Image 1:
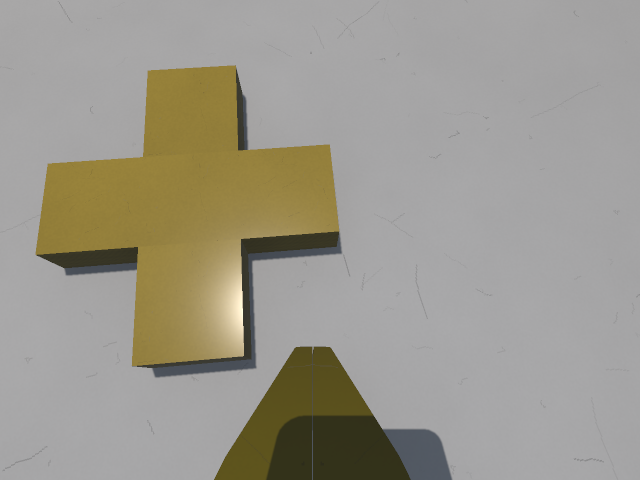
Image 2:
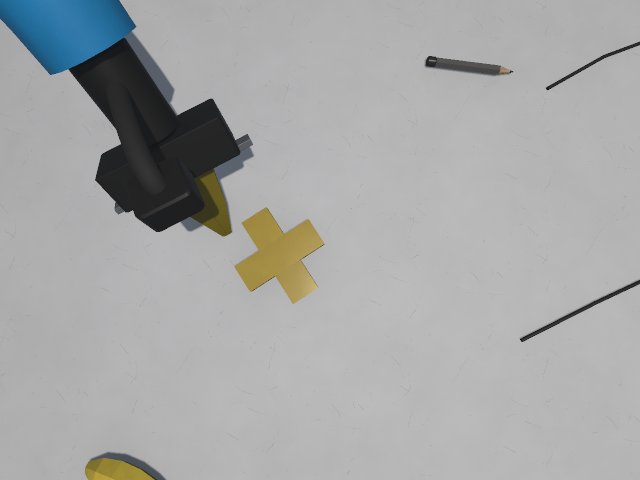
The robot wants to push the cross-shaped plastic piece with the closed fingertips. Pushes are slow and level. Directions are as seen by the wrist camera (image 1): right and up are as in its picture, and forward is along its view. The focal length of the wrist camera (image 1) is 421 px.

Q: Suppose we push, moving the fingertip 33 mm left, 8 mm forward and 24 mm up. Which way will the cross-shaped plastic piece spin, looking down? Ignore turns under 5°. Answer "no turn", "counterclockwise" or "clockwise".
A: clockwise
